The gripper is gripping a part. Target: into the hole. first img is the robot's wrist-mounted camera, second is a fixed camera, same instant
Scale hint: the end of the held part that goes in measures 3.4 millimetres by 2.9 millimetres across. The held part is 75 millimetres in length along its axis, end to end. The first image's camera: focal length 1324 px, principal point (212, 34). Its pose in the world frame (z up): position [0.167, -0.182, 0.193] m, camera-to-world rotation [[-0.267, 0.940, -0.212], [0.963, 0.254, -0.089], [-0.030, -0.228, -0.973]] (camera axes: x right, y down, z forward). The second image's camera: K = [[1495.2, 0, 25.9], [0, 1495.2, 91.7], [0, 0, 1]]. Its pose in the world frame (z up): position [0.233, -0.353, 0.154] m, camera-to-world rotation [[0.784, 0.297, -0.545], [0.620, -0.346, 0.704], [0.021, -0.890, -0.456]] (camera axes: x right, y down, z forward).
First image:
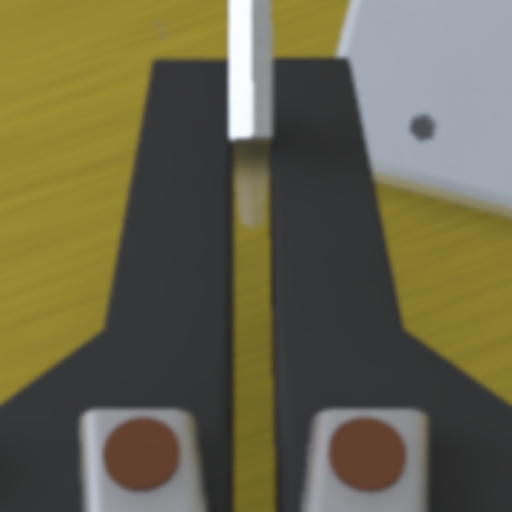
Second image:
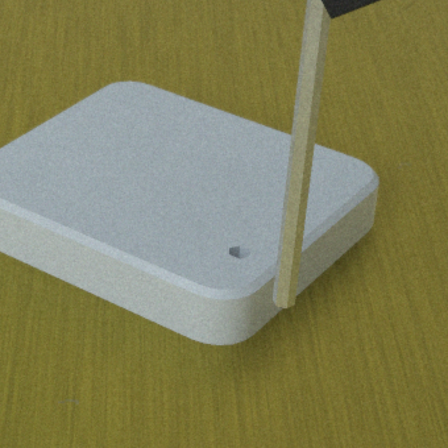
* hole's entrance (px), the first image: (423, 127)
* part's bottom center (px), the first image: (252, 214)
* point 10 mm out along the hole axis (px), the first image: (433, 114)
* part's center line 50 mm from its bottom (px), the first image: (251, 160)
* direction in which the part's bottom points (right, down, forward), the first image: [0.03, 0.23, 0.97]
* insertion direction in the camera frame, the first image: [0.03, 0.23, 0.97]
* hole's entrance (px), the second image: (239, 252)
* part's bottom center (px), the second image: (283, 302)
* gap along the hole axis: 8.0 mm
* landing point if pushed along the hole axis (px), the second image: (278, 347)
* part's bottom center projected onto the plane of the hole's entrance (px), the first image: (252, 220)

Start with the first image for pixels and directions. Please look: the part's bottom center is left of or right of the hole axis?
left

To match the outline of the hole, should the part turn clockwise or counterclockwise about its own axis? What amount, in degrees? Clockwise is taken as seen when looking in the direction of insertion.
clockwise, 16°

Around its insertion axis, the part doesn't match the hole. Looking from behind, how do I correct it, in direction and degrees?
Clockwise by 16°

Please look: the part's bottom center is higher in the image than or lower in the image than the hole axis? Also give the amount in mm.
lower, 12.2 mm

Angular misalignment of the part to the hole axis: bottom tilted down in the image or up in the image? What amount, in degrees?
0°
